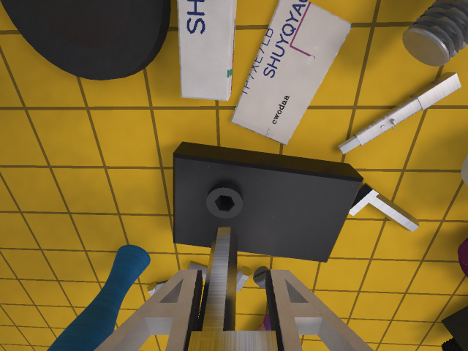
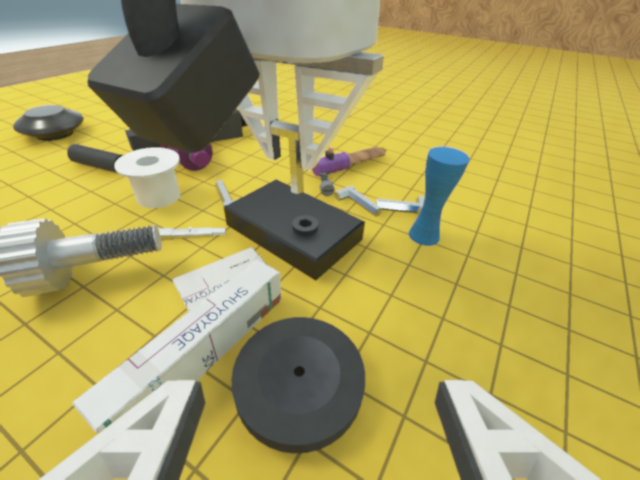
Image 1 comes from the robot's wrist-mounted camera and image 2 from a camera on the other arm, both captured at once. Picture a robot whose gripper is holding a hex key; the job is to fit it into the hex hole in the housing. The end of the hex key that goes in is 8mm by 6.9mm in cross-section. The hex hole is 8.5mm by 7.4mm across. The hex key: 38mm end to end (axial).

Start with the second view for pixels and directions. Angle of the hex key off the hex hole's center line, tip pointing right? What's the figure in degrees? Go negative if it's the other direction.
2
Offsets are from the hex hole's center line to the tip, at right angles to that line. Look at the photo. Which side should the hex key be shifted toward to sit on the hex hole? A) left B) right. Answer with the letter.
B
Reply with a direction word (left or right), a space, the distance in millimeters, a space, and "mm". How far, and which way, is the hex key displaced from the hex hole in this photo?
left 4.6 mm
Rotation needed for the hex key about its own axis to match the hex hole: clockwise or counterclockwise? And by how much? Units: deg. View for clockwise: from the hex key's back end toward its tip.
clockwise, 11 degrees
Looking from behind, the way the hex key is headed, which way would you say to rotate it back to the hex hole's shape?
Clockwise.
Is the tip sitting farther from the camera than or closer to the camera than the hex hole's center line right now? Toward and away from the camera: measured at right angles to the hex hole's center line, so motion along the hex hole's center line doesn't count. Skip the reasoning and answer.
closer
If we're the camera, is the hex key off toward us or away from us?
toward us
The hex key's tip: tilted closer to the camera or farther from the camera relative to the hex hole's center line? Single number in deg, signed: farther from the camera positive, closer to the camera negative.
1
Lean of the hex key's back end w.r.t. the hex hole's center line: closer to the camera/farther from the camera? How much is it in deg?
closer, 1 degree
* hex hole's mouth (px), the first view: (224,203)
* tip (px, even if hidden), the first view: (225,234)
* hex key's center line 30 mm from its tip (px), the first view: (215,332)
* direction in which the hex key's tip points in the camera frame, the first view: [0.04, -0.42, 0.91]
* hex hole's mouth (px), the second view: (305,222)
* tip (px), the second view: (297,190)
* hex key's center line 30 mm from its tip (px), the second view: (295,139)
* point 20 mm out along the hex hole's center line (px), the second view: (305,194)
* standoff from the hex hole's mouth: 24.1 mm
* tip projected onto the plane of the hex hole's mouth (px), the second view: (297,225)
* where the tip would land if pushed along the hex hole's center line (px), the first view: (230,195)
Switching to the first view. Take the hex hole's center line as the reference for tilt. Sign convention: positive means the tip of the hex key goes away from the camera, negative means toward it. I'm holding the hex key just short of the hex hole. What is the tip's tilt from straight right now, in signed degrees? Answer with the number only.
2
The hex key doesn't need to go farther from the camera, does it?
Yes, it does.
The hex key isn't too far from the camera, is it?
No, it isn't.
